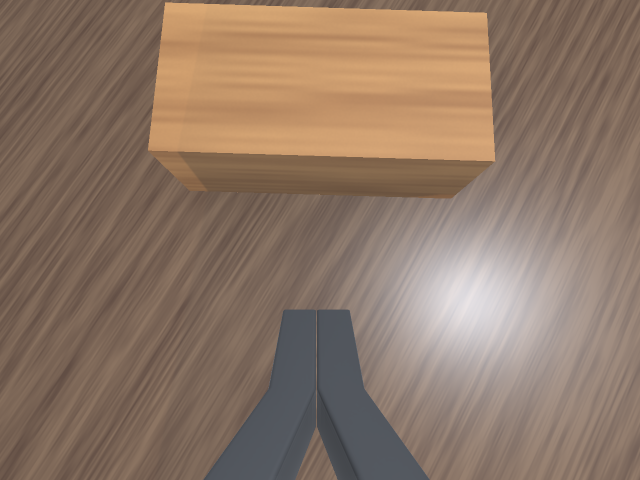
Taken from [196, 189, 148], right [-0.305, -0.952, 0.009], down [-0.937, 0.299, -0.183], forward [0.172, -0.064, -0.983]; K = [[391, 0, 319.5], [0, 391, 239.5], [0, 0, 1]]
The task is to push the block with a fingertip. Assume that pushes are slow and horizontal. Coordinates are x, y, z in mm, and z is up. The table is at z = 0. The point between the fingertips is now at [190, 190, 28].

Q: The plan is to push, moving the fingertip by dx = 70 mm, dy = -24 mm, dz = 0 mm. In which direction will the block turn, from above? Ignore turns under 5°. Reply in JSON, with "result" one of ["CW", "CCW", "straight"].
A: {"result": "straight"}
